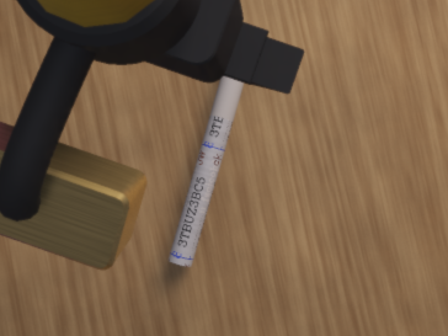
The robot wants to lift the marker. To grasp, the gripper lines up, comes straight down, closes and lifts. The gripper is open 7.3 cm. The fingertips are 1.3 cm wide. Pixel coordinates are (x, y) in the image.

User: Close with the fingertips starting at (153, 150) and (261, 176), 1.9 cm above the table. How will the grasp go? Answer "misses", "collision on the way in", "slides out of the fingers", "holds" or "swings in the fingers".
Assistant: misses
